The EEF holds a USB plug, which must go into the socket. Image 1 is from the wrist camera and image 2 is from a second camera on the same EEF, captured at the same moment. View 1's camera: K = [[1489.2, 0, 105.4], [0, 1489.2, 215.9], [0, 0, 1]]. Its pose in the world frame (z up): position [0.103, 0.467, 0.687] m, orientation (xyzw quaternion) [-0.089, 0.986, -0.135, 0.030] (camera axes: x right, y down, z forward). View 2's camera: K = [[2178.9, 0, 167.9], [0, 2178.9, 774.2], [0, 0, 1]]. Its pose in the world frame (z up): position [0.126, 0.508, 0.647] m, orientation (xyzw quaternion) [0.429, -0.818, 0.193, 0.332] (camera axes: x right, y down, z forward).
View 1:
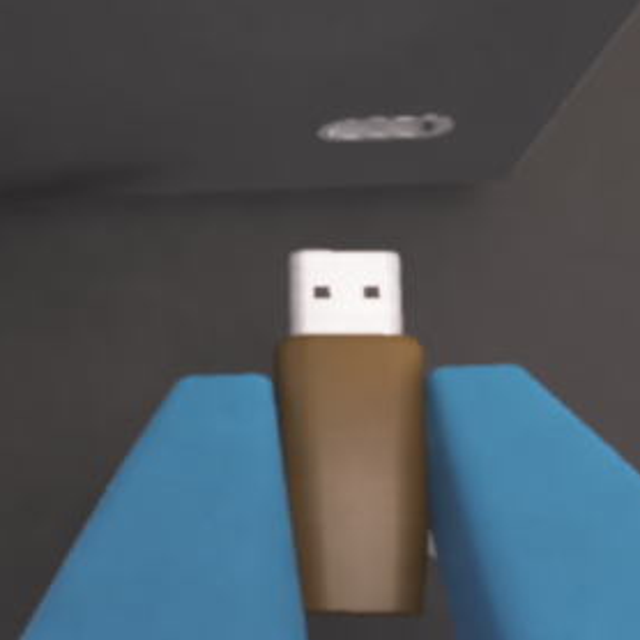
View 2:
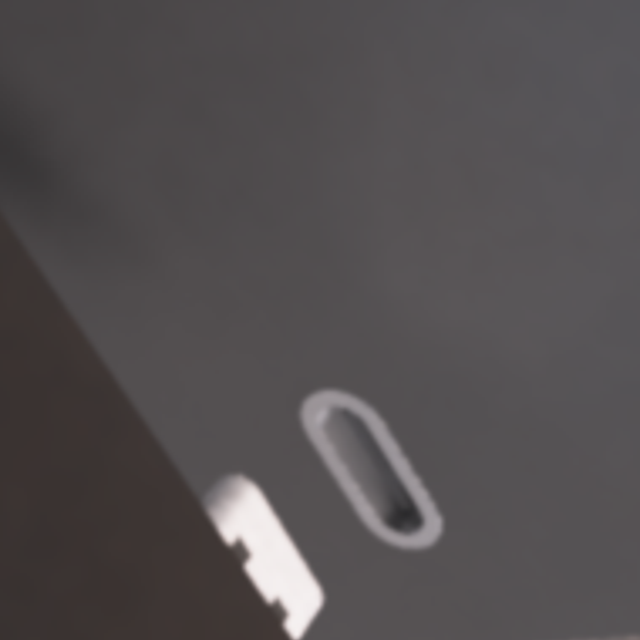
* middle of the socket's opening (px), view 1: [385, 128]
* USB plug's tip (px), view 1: [343, 254]
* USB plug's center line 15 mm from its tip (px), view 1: [349, 452]
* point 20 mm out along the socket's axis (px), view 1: [407, 379]
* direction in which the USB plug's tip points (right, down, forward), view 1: [0.02, -0.95, 0.31]
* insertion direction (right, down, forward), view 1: [-0.03, -0.96, 0.27]
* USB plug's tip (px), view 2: [271, 540]
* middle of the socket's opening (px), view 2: [371, 471]
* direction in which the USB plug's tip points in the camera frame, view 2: [0.47, -0.69, 0.55]
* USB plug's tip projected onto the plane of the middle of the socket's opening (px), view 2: [366, 398]
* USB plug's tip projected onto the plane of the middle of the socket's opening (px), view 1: [333, 120]
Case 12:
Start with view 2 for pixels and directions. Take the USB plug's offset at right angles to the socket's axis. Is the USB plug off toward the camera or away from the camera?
toward the camera
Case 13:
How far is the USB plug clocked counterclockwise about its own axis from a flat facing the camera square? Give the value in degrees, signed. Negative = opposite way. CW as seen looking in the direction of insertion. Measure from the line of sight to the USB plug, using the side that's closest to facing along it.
-32.9
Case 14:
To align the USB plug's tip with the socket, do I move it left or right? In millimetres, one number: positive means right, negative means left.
2.3
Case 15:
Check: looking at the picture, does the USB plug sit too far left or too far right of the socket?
Too far left
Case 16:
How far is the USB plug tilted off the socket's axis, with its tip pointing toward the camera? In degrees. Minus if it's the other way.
-3.4
